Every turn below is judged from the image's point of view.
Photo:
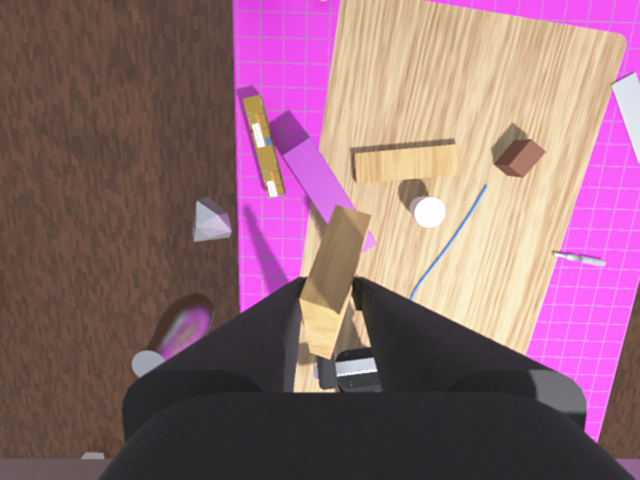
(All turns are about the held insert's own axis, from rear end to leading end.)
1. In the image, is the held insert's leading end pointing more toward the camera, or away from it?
away
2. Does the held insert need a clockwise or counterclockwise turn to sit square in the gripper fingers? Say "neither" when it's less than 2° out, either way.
counterclockwise
